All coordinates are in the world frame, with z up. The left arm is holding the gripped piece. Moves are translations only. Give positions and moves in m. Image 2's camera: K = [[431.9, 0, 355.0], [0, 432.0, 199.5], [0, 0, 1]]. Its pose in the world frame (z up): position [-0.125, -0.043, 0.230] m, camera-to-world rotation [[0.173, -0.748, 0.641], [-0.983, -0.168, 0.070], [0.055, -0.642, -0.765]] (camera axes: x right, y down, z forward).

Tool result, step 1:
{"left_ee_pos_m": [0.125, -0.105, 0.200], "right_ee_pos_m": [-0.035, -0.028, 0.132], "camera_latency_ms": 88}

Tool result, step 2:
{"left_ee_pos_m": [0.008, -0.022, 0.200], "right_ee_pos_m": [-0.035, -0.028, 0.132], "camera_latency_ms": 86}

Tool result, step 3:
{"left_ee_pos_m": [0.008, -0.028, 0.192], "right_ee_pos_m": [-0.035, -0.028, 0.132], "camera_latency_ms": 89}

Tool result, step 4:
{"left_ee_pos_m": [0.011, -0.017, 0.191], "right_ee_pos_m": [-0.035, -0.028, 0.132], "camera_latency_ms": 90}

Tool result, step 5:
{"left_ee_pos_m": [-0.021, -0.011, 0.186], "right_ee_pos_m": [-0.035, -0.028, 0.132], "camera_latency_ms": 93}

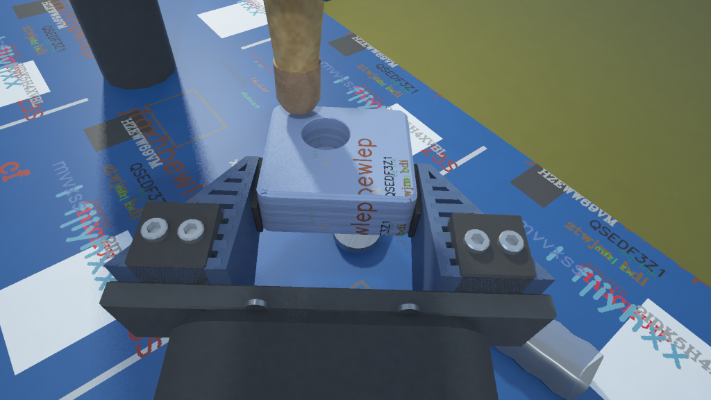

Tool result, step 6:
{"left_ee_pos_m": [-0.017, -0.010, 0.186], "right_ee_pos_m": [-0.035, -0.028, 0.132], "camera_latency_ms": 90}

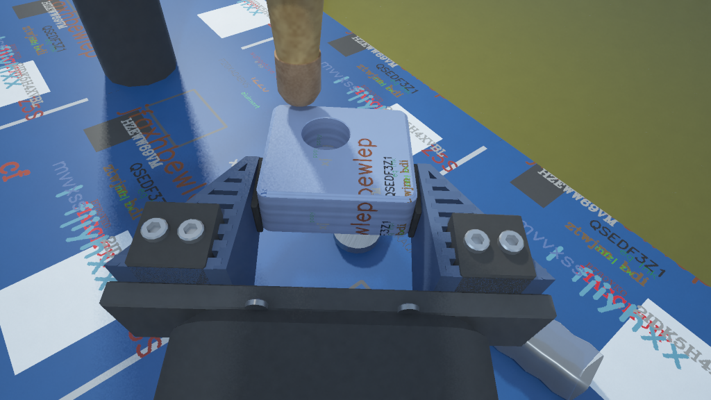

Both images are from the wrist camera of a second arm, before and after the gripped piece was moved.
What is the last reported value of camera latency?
90 ms
